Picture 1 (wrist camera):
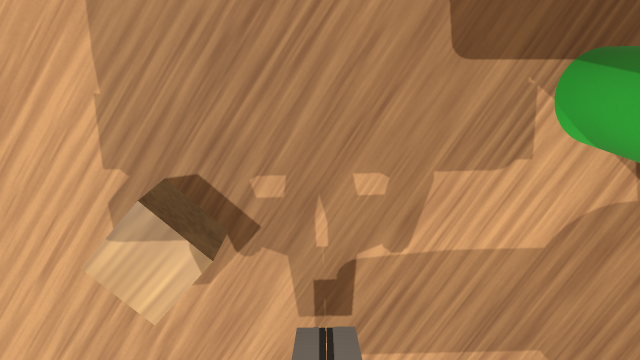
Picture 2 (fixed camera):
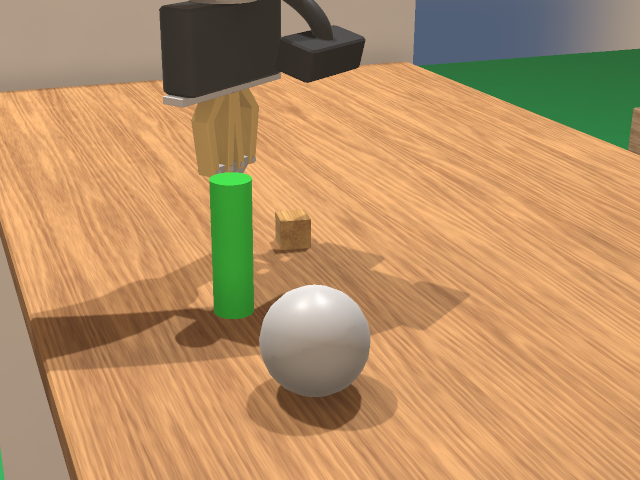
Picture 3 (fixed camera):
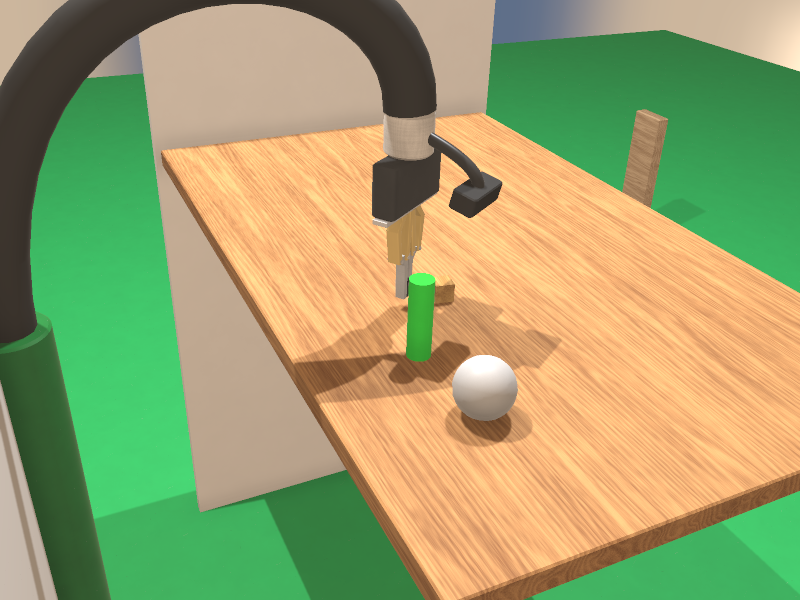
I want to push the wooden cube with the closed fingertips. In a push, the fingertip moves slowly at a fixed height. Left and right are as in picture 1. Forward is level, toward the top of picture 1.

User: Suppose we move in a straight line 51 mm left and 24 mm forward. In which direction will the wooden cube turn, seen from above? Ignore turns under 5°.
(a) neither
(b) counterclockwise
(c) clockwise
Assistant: c

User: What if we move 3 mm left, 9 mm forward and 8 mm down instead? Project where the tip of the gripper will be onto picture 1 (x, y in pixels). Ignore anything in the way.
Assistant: [315, 305]
